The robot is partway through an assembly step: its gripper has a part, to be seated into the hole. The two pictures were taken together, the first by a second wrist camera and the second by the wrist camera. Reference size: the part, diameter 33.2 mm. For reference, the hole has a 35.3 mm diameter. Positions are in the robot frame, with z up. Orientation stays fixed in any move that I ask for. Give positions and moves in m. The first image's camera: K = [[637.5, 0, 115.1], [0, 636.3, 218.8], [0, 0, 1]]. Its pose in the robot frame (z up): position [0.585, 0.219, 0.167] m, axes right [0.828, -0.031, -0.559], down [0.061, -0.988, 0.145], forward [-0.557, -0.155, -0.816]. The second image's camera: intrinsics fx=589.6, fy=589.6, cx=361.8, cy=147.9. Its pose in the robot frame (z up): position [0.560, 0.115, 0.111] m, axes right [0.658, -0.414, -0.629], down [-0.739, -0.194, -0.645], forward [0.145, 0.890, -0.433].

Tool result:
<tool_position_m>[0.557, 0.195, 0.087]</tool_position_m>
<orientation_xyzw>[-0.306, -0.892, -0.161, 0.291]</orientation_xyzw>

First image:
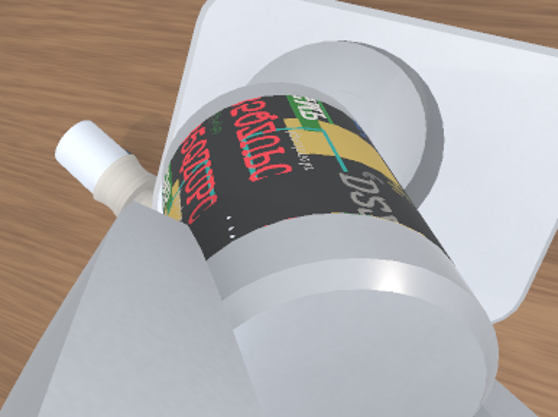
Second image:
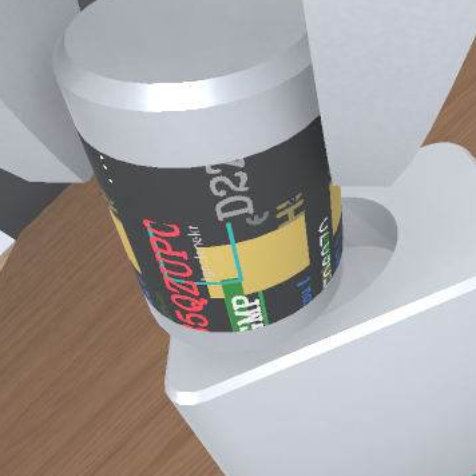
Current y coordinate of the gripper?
0.195
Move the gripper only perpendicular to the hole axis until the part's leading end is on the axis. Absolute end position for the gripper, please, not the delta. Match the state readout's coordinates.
[0.567, 0.198, 0.084]
